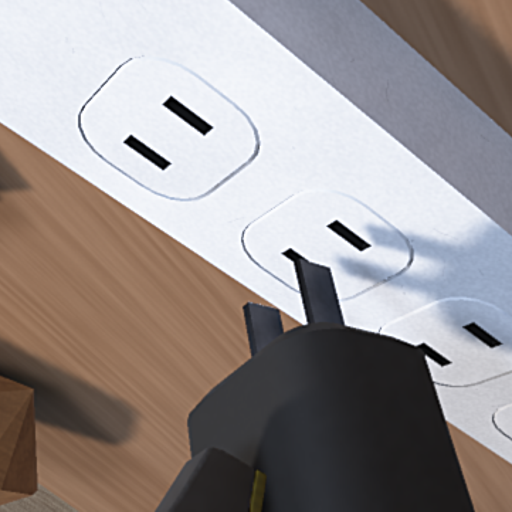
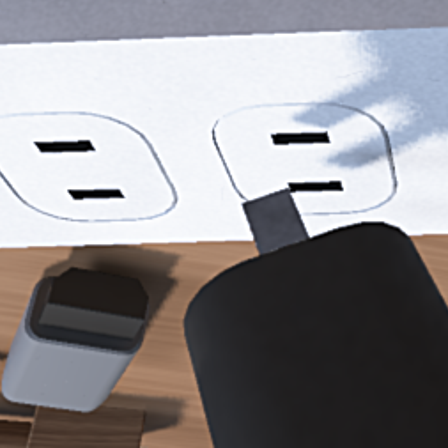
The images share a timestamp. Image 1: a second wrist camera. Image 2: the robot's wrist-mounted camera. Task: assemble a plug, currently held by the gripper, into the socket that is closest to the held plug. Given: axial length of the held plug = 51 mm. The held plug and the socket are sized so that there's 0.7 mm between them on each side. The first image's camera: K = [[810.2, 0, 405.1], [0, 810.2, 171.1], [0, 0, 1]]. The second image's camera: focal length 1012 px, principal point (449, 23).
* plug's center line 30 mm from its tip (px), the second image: (344, 414)
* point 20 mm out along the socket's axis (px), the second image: (294, 301)
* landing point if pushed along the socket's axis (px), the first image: (303, 238)
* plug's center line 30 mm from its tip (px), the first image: (326, 471)
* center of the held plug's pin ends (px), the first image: (285, 285)
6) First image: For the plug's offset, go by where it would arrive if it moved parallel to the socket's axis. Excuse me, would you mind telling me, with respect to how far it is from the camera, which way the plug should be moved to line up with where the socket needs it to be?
Farther from the camera
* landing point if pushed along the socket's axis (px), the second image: (280, 167)
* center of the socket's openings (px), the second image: (308, 163)
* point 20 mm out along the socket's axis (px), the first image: (288, 352)
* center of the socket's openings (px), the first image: (325, 249)
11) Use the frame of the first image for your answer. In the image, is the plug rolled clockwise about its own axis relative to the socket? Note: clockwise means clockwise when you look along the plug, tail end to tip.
yes
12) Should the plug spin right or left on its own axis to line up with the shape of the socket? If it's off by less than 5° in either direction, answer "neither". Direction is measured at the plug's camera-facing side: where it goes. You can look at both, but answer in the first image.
neither
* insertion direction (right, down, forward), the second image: [0.00, -0.77, 0.63]
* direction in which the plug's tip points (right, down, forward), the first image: [-0.27, -0.76, 0.60]
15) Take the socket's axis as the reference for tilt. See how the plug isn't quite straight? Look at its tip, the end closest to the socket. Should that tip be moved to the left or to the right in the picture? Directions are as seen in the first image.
Right
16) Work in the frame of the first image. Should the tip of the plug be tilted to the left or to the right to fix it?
The tip should be tilted to the right.
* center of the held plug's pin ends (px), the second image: (273, 231)
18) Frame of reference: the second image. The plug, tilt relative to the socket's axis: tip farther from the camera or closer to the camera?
farther
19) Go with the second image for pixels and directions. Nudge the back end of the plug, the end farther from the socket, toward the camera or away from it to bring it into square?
Away from it
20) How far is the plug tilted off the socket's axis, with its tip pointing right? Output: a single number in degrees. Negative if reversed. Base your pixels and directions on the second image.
-20
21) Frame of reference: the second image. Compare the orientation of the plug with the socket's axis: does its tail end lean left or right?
right
